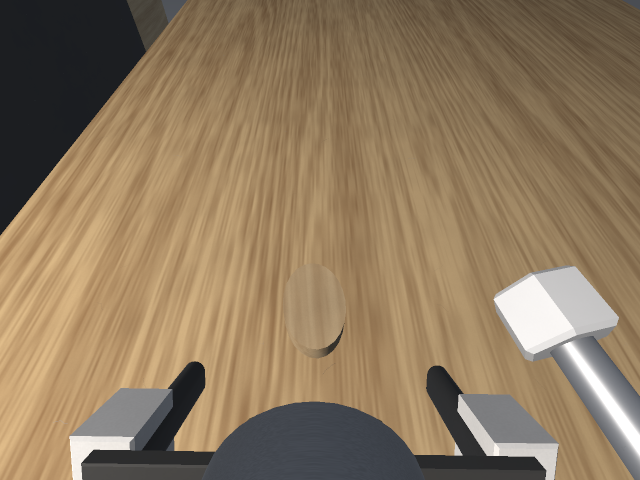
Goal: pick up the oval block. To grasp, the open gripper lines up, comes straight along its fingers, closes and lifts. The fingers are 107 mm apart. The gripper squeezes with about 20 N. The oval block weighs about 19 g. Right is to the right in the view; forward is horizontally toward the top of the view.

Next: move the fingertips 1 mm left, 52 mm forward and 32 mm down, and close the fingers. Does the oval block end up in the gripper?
Yes.
